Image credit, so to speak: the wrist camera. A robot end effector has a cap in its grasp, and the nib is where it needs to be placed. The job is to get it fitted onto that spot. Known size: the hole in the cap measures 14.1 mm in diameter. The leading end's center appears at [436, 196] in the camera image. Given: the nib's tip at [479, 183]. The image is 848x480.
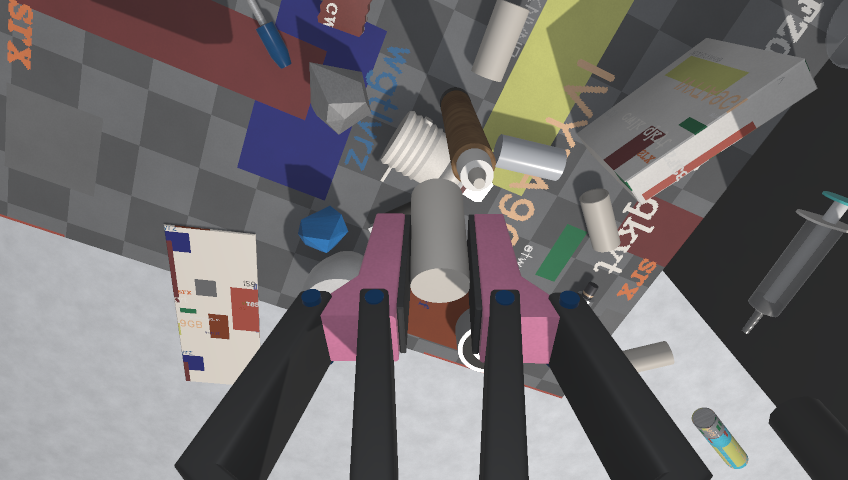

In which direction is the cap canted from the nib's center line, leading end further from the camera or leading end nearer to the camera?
nearer
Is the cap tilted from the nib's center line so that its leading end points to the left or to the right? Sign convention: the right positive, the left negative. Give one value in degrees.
4
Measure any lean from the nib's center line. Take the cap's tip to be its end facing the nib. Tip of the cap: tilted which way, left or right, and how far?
4° to the right
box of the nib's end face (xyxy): [473, 178, 485, 189]
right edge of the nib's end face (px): [485, 182]
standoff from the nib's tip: 5.8 mm
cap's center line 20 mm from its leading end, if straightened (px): [439, 223]
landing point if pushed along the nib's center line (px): [436, 190]
